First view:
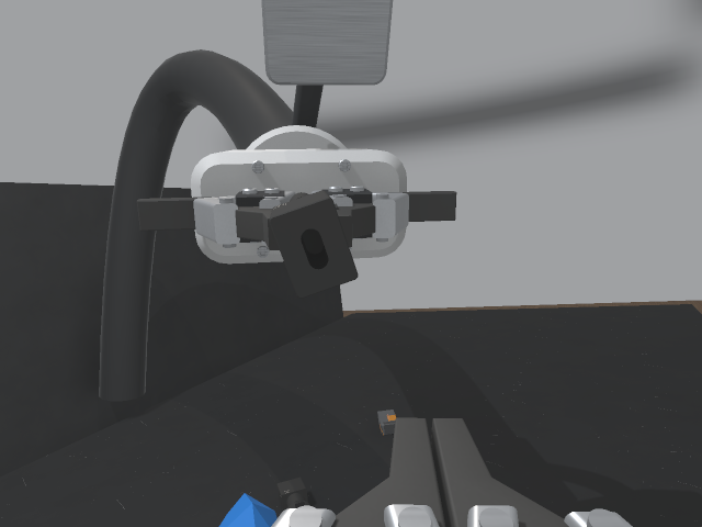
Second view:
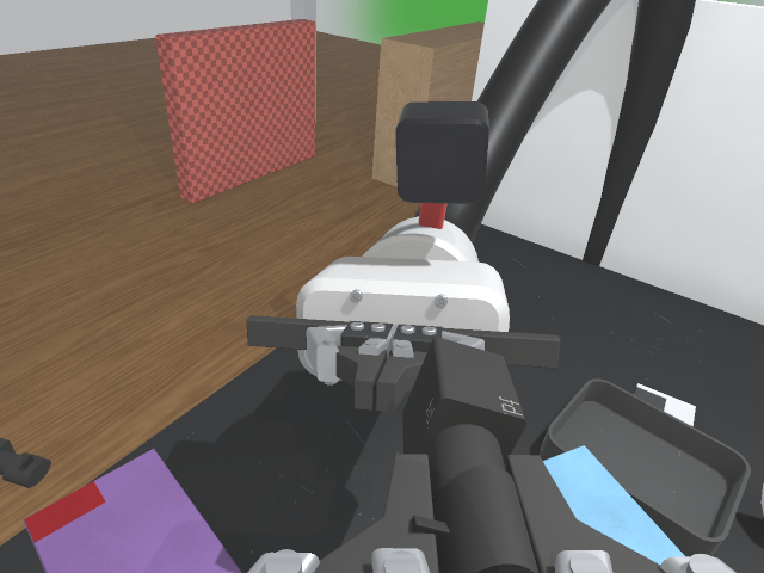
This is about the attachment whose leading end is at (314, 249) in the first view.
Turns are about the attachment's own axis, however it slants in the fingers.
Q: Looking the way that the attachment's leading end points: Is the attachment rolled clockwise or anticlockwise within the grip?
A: Clockwise
